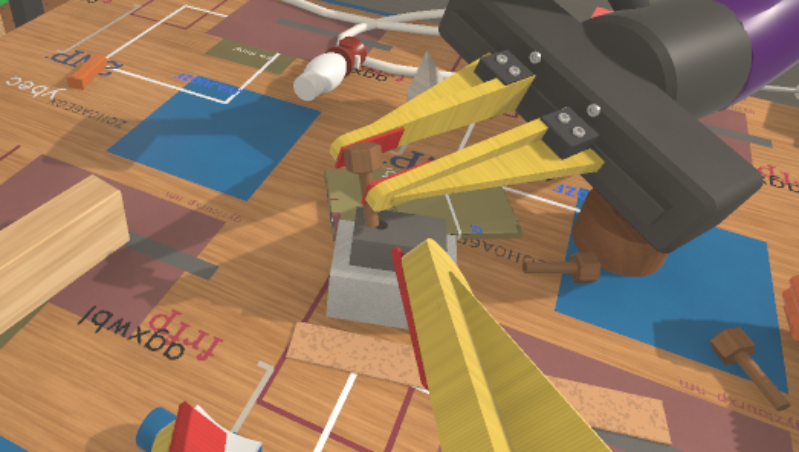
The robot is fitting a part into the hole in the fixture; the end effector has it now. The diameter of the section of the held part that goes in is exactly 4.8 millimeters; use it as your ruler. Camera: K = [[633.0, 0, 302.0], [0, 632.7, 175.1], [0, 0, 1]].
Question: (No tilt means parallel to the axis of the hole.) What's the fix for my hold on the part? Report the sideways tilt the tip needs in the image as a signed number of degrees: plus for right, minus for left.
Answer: -15.3°
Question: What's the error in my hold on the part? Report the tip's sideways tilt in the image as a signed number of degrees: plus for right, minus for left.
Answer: 15.3°
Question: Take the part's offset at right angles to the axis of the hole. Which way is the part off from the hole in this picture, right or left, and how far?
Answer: Left, 3.0 mm
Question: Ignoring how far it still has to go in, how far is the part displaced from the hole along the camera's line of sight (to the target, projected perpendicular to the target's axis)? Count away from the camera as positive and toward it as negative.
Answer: -4.7 mm
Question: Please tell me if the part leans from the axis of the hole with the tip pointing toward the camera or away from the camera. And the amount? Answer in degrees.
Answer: 20.9° toward
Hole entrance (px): x=380, y=224
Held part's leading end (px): x=372, y=224
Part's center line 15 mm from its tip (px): x=367, y=185
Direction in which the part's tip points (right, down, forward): [0.16, 0.95, 0.27]
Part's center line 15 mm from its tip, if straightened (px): x=377, y=193
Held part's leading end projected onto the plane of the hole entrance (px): x=371, y=232
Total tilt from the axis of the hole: 25.7°
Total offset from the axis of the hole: 5.6 mm
